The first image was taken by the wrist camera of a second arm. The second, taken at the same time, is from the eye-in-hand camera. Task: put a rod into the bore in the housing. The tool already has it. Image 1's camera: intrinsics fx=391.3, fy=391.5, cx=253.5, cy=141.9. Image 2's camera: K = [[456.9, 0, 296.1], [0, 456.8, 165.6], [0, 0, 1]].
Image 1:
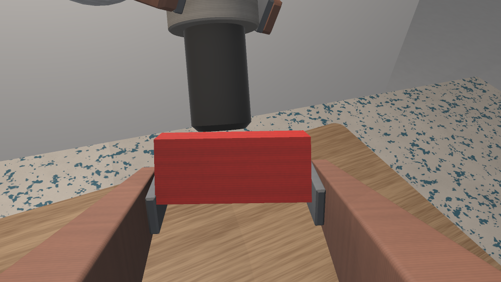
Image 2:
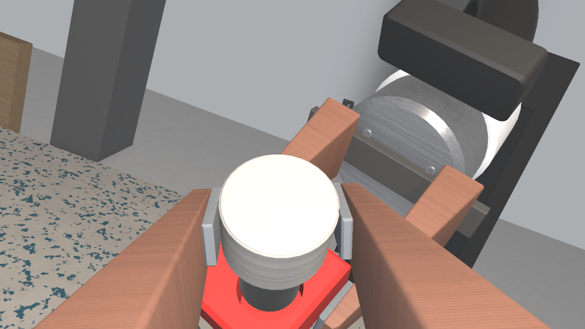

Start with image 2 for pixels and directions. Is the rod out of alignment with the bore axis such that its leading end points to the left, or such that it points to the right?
left

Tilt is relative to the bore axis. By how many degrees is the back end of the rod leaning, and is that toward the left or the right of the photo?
5°, toward the right.
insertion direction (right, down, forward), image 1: [0.02, 1.00, 0.02]
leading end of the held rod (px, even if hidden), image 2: (269, 284)
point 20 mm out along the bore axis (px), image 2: (267, 258)
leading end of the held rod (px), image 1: (222, 129)
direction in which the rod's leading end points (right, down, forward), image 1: [0.07, 0.99, 0.08]
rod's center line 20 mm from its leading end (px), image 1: (216, 60)
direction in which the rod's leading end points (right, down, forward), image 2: [-0.10, 0.59, 0.80]
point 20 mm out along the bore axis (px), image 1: (219, 63)
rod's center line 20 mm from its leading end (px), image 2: (273, 254)
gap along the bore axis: 0.7 mm
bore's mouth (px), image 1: (220, 132)
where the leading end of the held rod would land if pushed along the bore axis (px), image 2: (269, 285)
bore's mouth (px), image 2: (269, 286)
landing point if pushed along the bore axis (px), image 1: (222, 132)
